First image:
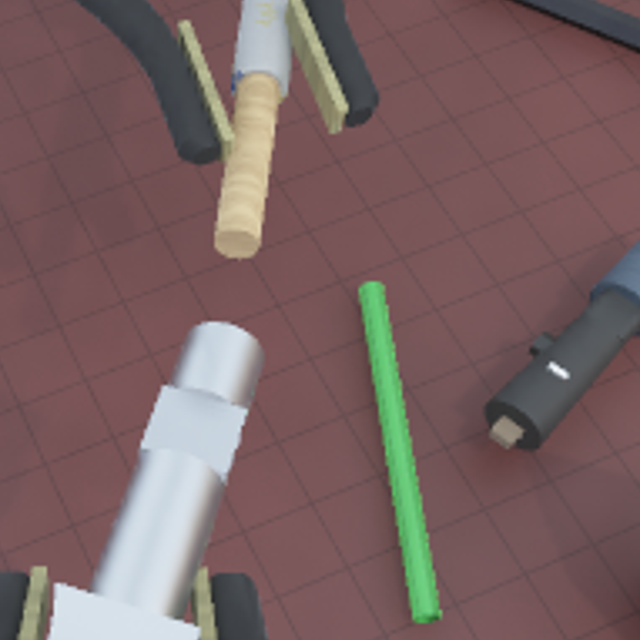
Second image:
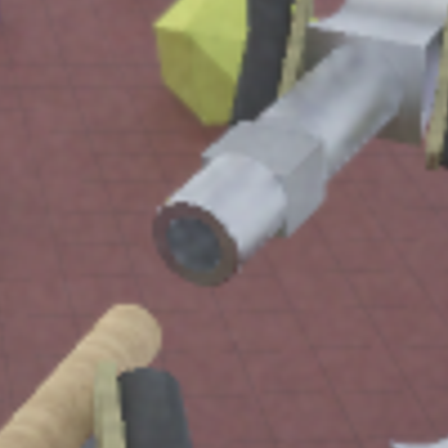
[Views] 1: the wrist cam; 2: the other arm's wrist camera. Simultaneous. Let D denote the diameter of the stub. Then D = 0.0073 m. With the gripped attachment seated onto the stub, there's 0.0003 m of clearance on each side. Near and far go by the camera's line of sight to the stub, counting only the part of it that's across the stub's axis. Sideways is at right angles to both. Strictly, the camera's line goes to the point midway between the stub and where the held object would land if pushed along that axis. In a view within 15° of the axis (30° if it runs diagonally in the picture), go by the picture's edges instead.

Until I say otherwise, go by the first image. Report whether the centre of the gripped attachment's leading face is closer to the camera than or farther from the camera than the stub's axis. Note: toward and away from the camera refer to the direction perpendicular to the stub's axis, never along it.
closer

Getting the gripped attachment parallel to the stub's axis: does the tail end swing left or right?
right

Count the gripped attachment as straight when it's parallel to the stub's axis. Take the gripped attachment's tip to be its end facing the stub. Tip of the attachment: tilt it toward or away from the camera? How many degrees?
Toward, 7°

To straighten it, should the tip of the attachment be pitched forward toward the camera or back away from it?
The tip should be pitched forward toward the camera.

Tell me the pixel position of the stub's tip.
[236, 244]

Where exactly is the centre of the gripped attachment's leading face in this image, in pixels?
[224, 349]

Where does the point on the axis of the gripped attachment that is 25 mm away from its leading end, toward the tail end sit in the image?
[178, 482]

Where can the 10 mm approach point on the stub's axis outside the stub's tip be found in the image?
[228, 295]

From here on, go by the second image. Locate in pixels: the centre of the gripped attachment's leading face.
[193, 244]

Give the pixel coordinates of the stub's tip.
[132, 332]

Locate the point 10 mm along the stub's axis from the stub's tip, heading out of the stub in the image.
[164, 294]

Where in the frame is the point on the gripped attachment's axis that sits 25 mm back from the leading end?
[285, 157]

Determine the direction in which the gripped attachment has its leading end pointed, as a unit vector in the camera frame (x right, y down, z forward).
[-0.56, 0.48, -0.67]

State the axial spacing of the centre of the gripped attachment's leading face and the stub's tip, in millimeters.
21.0

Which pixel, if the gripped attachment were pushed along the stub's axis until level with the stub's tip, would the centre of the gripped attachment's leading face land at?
[127, 320]

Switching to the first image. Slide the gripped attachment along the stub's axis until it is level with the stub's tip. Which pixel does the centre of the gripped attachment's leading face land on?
[240, 238]
